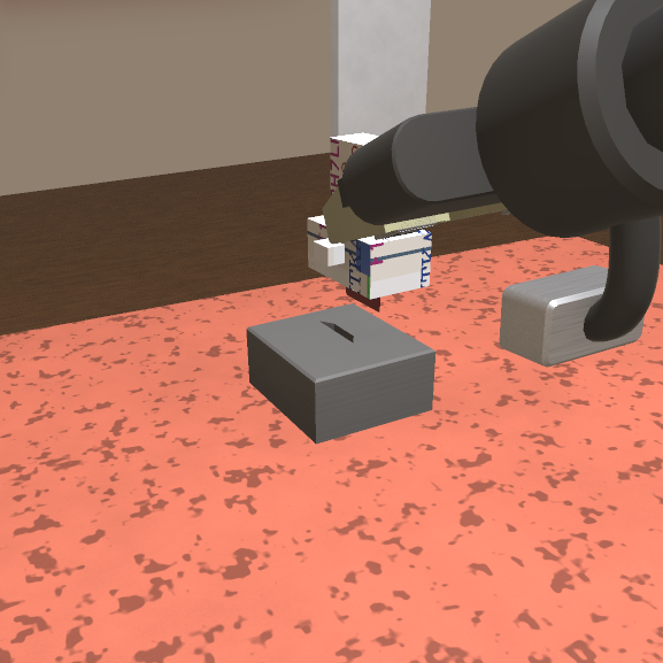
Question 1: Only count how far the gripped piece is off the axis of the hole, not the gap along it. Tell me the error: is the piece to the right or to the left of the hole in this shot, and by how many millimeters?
To the right, 12.9 millimeters
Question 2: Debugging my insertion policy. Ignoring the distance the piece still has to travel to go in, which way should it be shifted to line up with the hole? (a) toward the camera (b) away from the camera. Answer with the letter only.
b
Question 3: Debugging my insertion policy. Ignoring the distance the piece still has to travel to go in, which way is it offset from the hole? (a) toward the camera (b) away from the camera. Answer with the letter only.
a
